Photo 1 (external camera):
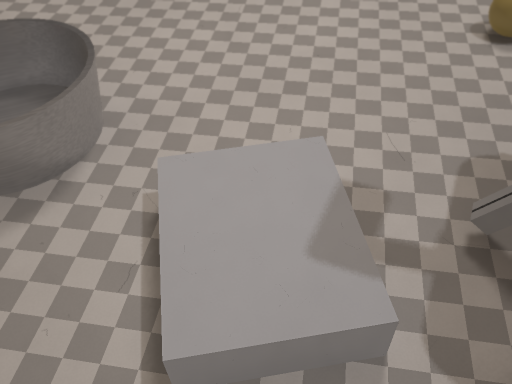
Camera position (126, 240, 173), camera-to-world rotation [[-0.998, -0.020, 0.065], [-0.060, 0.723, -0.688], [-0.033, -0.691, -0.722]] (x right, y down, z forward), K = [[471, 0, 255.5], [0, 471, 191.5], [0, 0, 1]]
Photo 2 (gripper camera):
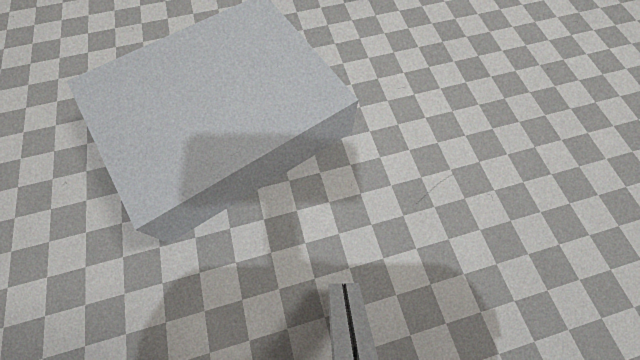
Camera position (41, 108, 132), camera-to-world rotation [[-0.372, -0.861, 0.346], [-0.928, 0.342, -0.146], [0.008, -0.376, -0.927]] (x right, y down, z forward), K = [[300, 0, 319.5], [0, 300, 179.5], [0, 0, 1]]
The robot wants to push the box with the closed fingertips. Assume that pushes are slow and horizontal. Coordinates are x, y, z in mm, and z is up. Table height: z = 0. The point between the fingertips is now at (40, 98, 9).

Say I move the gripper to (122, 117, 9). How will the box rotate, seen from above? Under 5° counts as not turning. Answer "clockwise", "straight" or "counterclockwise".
straight
